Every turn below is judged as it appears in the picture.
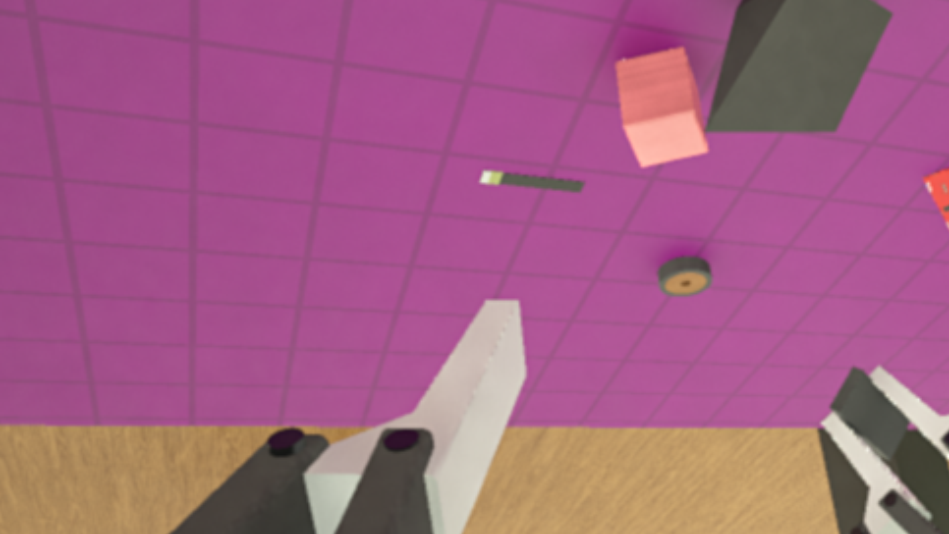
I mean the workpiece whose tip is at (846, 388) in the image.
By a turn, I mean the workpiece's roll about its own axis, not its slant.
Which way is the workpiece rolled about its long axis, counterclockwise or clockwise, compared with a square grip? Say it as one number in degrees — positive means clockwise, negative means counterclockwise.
-19
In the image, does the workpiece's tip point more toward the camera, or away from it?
Toward
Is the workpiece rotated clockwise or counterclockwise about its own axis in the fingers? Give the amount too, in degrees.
19 deg counterclockwise
